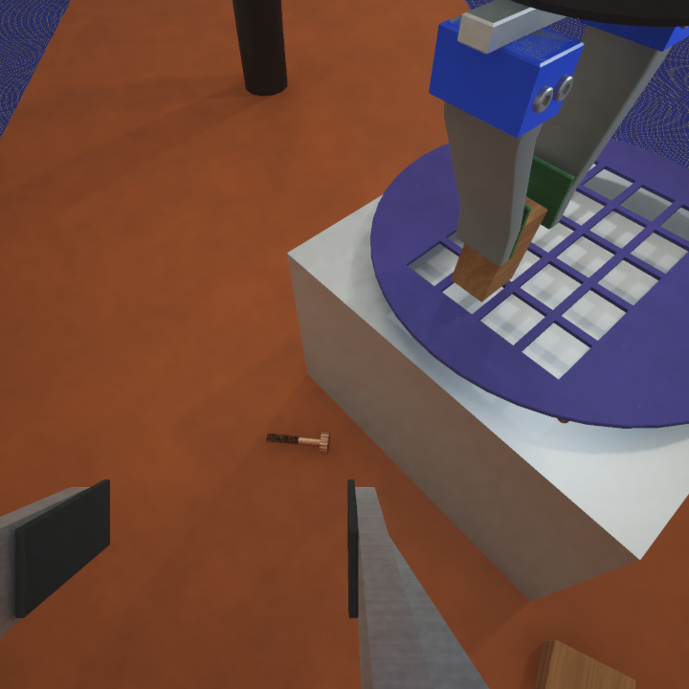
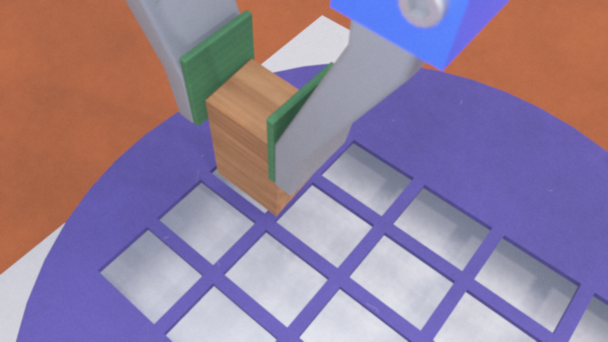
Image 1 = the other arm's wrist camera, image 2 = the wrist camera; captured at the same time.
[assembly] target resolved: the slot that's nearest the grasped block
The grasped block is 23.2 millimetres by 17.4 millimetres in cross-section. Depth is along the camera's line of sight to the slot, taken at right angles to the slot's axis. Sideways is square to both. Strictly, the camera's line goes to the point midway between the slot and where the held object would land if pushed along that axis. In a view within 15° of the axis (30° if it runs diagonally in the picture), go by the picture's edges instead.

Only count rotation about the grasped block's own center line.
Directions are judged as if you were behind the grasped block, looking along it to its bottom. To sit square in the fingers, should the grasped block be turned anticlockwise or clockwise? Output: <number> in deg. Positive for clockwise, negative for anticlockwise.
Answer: 2
